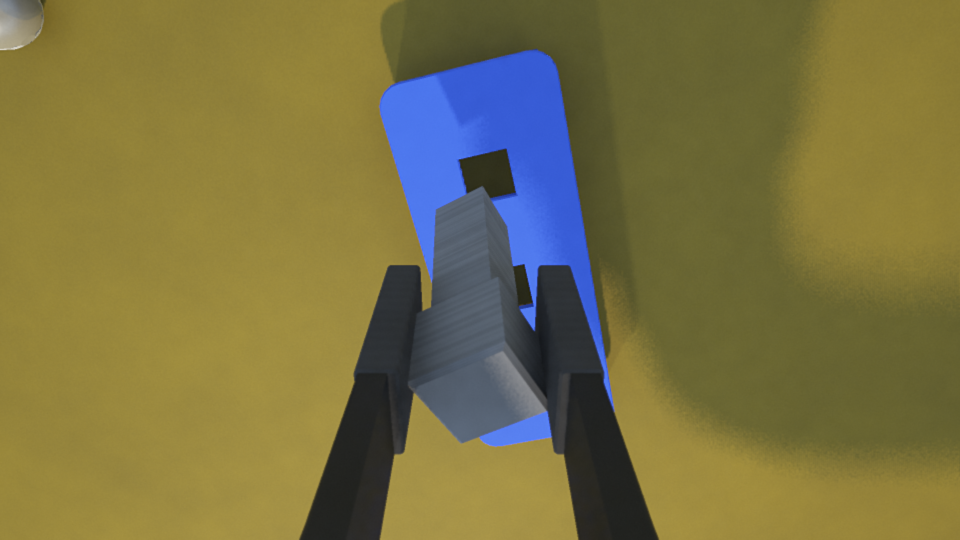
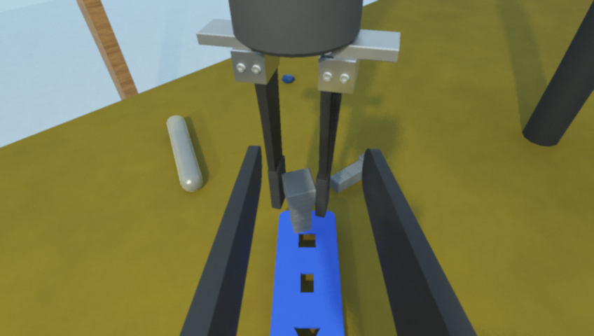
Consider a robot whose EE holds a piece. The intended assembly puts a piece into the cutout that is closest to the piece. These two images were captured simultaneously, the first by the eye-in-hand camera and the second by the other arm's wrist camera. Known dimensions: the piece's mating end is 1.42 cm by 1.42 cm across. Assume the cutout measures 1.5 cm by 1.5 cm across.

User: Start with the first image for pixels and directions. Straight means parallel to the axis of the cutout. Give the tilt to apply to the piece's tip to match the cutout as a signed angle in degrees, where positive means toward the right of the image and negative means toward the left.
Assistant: +2.1°

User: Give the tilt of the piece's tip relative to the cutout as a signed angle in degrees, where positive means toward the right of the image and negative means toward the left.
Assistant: -2.1°

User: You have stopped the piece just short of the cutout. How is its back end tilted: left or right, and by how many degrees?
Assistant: Right, 2.1°

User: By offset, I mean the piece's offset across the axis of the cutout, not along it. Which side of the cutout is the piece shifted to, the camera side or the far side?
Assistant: The far side, 3 mm.

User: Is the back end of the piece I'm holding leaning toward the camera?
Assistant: No.

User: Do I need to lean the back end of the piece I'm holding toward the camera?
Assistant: Yes.

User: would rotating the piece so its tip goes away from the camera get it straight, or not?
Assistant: yes

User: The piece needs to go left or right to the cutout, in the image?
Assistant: Right

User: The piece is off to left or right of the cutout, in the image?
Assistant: Left

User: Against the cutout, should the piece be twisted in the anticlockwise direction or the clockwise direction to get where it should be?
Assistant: clockwise

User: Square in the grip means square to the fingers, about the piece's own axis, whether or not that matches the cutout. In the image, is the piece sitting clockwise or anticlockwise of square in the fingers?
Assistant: anticlockwise

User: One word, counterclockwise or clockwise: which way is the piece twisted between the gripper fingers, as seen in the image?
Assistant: counterclockwise
